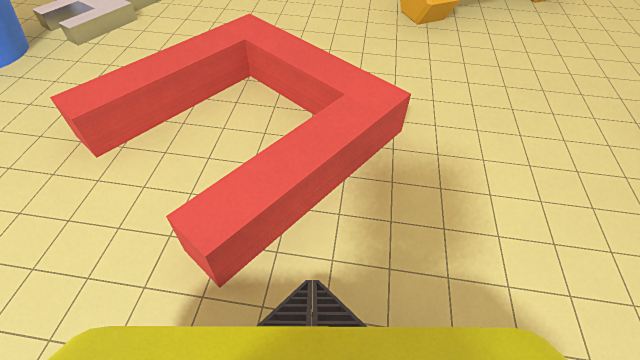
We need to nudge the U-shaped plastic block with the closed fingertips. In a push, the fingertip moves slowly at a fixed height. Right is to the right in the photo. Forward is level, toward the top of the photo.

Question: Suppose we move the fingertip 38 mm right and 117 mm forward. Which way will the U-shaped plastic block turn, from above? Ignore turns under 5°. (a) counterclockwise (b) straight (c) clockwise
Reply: a

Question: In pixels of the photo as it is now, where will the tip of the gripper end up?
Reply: (376, 105)

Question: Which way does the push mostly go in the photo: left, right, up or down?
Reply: up

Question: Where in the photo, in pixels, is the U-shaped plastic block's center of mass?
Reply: (256, 105)
